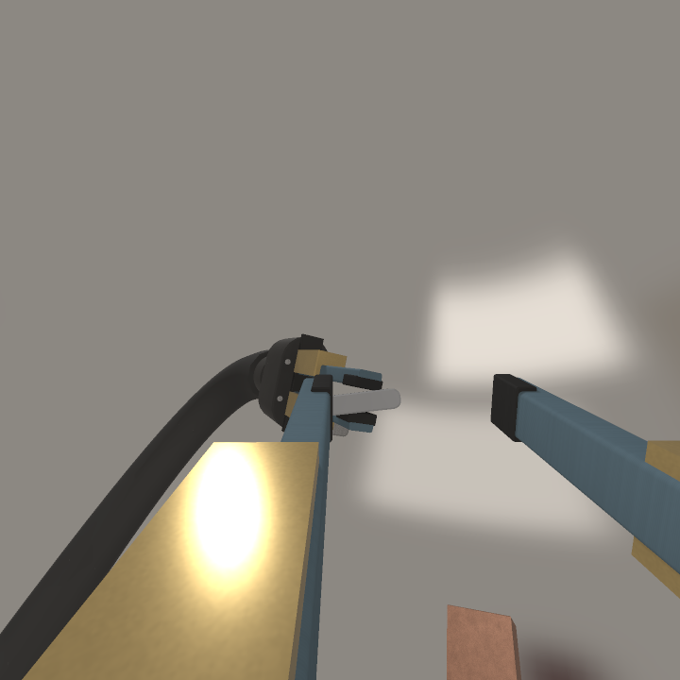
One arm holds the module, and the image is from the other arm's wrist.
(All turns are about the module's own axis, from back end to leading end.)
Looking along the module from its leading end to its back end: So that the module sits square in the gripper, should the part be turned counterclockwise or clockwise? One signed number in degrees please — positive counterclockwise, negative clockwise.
-18
